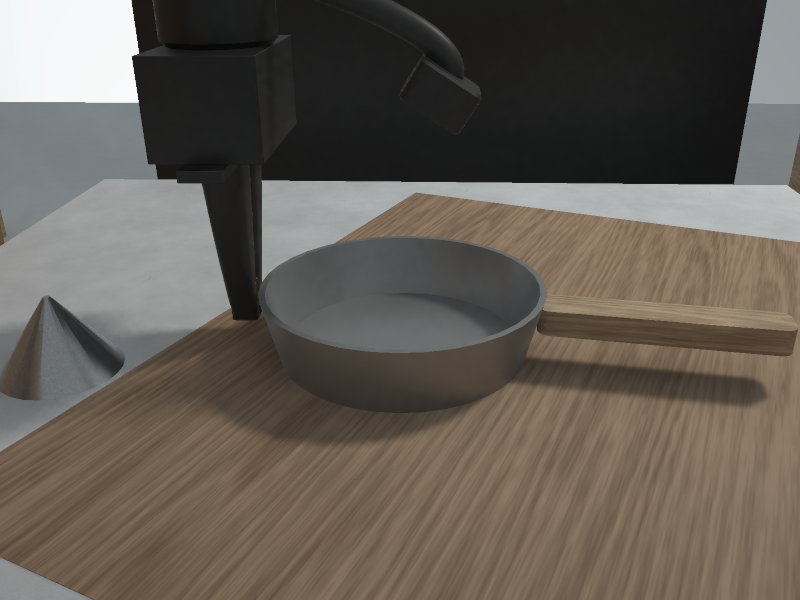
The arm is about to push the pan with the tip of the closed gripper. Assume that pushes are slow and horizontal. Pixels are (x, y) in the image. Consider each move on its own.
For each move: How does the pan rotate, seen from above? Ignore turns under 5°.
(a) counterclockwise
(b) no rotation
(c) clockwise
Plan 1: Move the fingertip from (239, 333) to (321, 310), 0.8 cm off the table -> c
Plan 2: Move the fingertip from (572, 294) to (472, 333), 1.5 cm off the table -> c
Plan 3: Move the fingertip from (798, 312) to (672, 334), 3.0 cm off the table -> c
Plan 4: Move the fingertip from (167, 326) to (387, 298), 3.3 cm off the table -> b
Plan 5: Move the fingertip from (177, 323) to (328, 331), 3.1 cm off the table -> a
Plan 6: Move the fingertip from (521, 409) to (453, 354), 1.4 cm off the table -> b
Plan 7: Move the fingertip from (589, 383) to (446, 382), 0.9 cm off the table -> c
